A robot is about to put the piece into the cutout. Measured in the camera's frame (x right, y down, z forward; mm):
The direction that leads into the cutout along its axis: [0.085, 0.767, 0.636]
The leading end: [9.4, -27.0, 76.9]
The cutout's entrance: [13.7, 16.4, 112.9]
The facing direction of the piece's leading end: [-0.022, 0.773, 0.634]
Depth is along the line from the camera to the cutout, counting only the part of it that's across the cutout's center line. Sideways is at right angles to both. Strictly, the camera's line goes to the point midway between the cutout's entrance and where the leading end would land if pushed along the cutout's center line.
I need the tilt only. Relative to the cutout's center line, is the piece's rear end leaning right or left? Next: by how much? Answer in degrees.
Right, 6 degrees
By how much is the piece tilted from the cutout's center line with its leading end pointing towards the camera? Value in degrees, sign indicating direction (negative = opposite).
1
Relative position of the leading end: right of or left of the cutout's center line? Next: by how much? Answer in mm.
Right, 0.6 mm
